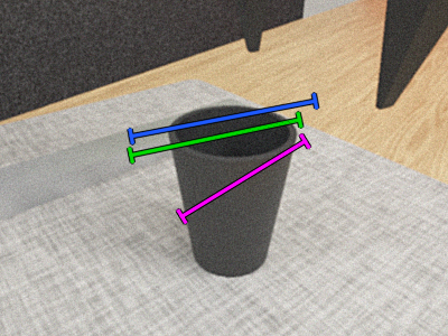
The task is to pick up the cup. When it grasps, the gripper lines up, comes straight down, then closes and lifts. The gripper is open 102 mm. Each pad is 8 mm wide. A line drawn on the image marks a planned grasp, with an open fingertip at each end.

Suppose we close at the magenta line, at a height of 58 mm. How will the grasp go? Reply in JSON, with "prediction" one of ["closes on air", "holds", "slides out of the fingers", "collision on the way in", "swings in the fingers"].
{"prediction": "holds"}
